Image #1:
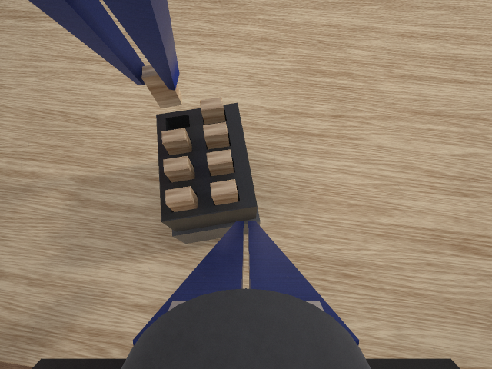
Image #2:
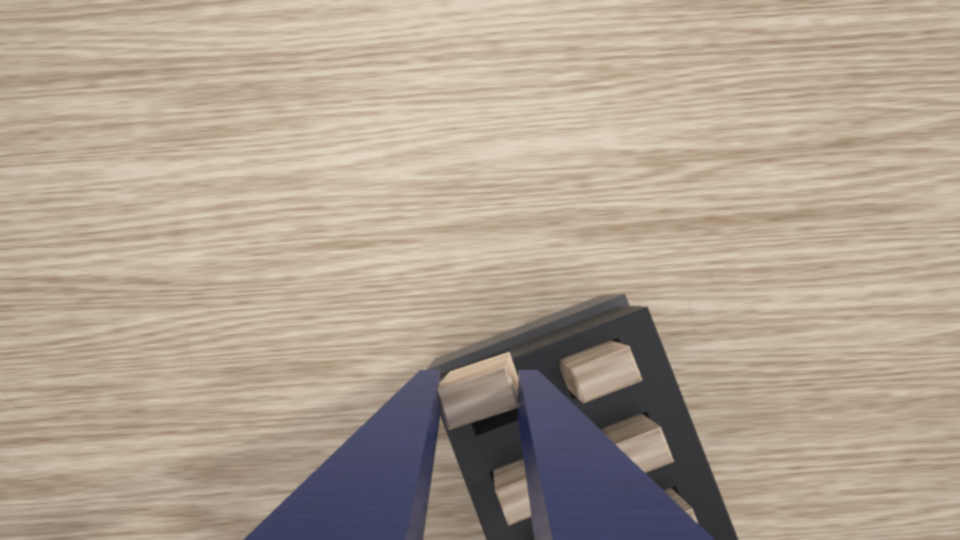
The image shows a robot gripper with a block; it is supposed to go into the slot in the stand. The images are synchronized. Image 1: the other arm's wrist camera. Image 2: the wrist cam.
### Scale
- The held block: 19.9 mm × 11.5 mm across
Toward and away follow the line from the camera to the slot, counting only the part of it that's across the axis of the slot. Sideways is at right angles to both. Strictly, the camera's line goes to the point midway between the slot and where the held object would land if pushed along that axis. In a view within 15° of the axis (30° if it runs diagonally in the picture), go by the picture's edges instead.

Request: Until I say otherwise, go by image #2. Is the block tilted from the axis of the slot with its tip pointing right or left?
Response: Right

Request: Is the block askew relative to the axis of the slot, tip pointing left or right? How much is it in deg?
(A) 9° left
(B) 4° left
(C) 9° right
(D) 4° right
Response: D

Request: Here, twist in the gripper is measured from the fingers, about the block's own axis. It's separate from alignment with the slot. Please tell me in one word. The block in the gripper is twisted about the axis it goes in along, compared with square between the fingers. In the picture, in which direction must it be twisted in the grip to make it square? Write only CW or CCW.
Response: CW

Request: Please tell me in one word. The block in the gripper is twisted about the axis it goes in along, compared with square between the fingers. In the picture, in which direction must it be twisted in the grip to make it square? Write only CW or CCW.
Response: CW

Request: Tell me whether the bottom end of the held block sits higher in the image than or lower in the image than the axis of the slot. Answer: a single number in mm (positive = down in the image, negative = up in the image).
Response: -10.7

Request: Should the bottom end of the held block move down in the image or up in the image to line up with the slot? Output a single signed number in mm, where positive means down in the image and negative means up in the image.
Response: 10.7

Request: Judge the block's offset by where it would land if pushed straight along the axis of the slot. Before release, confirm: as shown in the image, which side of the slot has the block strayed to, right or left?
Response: Left

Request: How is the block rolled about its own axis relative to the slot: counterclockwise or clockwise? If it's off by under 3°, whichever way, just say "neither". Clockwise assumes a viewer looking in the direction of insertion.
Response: neither

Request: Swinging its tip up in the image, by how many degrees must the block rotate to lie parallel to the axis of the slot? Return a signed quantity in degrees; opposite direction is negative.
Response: -1

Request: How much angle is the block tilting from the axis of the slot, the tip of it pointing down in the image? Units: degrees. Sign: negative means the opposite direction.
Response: -1
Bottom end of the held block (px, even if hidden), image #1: (171, 102)
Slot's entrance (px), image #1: (177, 122)
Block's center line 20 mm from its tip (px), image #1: (163, 86)
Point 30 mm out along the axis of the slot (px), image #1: (168, 101)
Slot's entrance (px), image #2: (499, 405)
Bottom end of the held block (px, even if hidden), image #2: (485, 378)
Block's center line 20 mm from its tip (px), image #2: (481, 387)
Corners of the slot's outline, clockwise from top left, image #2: (461, 397), (522, 374), (537, 412), (475, 436)
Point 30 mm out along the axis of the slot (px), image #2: (502, 420)
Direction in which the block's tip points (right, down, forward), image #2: [0.07, 0.03, 1.00]
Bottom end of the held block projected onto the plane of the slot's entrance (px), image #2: (485, 373)
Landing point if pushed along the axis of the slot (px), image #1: (176, 112)
